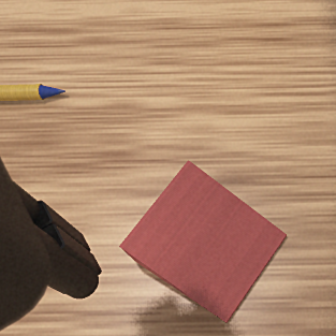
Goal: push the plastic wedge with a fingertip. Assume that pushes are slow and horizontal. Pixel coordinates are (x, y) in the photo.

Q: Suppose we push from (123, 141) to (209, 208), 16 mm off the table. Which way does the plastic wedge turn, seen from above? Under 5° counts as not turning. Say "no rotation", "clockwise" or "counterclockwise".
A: clockwise
